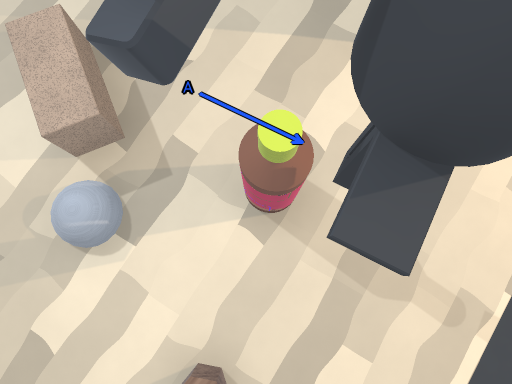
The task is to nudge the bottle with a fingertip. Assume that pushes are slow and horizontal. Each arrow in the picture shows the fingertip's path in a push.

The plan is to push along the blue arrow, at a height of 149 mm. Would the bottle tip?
Yes.
